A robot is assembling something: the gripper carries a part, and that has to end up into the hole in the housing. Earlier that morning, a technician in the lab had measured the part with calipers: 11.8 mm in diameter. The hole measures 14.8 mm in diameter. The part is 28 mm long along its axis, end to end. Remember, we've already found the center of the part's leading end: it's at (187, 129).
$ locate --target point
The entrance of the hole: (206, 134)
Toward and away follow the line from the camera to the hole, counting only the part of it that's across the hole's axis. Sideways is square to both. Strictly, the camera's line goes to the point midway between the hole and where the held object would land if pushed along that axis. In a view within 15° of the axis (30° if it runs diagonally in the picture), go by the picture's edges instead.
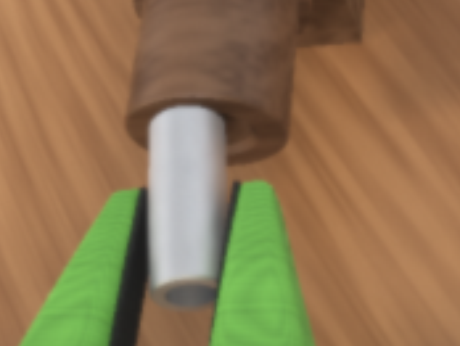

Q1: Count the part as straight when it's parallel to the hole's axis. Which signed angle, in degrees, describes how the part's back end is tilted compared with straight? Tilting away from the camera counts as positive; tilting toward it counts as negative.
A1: -10.2°
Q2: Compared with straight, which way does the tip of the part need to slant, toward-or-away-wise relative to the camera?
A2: Toward the camera
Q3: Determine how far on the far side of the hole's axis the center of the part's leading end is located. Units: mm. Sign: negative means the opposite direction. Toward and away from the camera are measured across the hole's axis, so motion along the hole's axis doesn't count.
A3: -7
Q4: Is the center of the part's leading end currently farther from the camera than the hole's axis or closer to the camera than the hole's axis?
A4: closer
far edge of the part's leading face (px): (185, 150)
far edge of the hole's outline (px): (203, 152)
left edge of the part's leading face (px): (149, 128)
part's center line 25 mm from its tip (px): (190, 276)
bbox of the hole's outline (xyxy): [161, 114, 251, 152]
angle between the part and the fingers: 10.5 degrees
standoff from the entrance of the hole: 2 mm
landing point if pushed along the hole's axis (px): (188, 114)
